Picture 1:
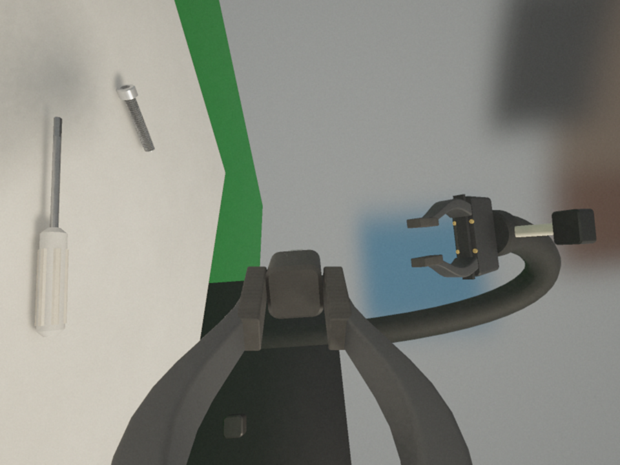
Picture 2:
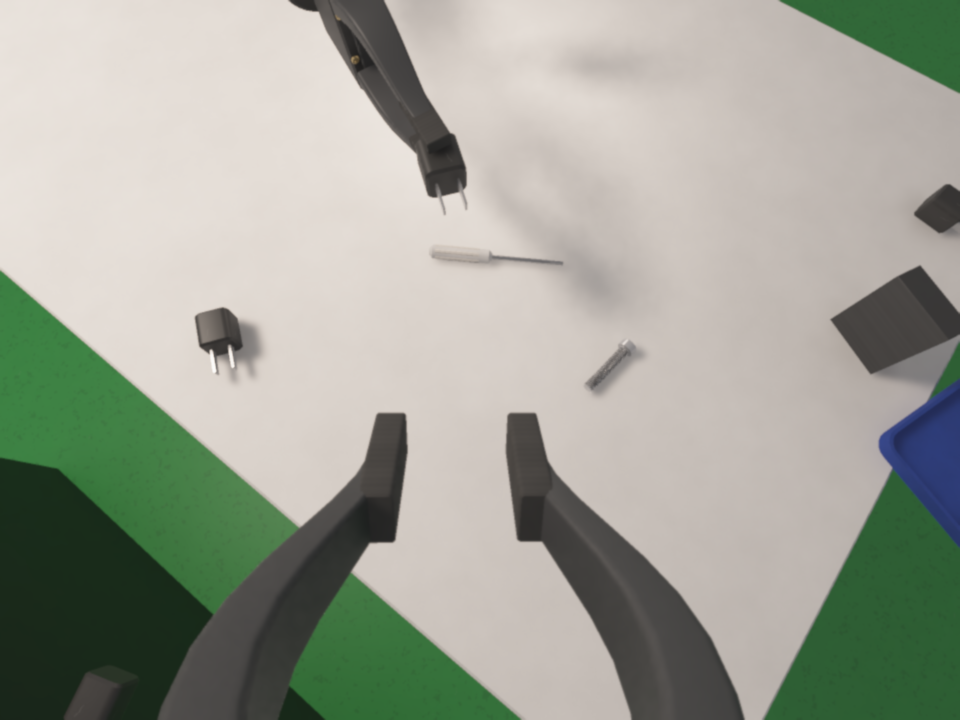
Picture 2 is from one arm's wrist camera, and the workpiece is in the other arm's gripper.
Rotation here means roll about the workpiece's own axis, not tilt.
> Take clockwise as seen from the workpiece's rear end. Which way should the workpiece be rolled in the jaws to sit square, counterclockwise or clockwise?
clockwise
